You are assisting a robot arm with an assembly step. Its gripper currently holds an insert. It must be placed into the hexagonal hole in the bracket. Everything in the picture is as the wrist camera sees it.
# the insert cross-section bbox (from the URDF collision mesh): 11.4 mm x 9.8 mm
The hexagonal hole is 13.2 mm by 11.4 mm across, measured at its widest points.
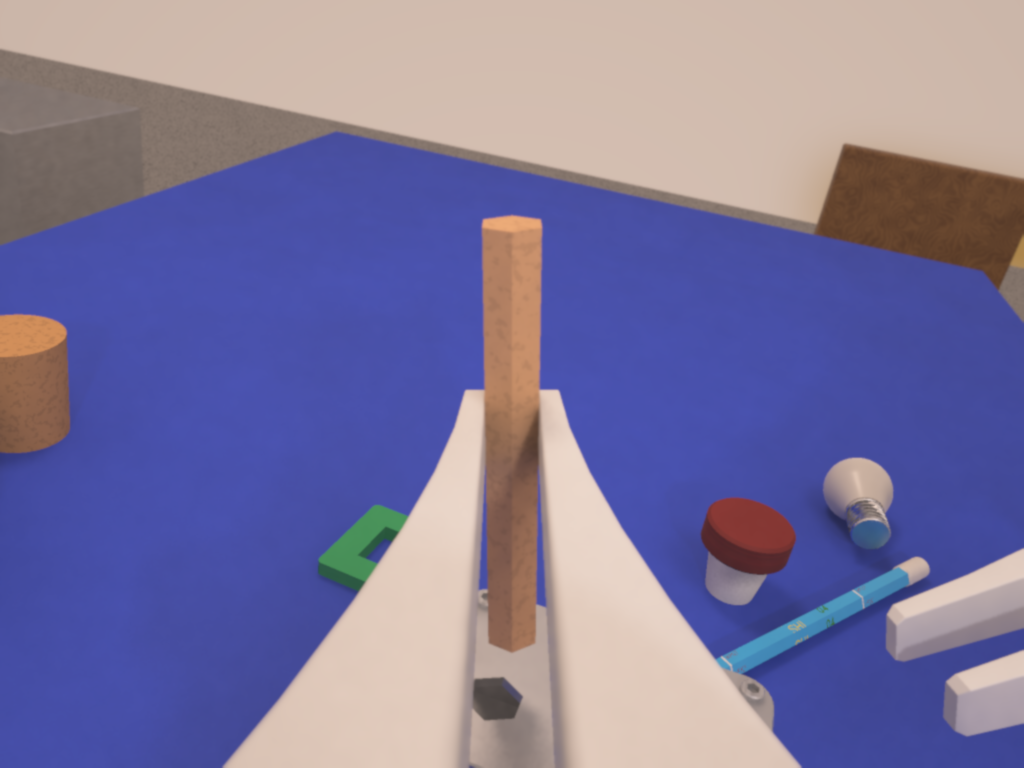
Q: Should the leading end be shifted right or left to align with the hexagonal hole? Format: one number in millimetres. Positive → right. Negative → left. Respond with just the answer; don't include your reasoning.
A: -1.0
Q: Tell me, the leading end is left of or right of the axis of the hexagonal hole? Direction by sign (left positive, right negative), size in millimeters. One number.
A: -1.0
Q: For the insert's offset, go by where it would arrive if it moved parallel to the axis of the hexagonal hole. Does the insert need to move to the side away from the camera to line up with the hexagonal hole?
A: No
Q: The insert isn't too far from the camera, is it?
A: Yes, it is.
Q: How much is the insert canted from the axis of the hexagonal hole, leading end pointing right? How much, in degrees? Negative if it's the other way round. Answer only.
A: 9
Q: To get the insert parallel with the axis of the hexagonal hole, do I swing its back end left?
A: No
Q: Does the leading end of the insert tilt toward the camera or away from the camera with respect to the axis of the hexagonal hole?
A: Toward
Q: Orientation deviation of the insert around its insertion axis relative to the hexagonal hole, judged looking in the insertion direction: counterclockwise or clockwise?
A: counterclockwise
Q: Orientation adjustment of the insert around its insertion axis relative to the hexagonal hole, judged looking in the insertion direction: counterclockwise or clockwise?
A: clockwise
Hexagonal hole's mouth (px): (494, 698)
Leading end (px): (511, 633)
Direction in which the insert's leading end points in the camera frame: [0.00, 0.91, 0.42]
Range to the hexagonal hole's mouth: 19.6 cm
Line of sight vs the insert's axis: 49 degrees
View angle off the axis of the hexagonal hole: 43 degrees
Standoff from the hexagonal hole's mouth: 17.3 mm
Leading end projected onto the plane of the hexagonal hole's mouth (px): (500, 692)
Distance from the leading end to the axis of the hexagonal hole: 2.3 mm
